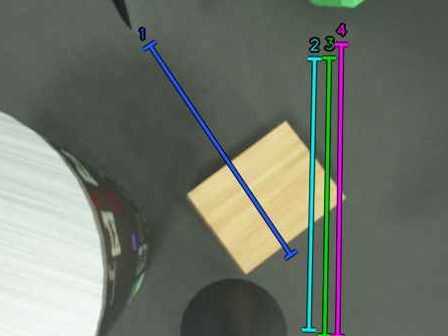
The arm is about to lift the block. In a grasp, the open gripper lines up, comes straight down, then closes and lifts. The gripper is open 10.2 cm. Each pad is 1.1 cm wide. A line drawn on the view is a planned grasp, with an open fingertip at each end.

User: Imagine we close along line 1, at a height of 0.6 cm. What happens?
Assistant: It's held firmly, and lifts cleanly.
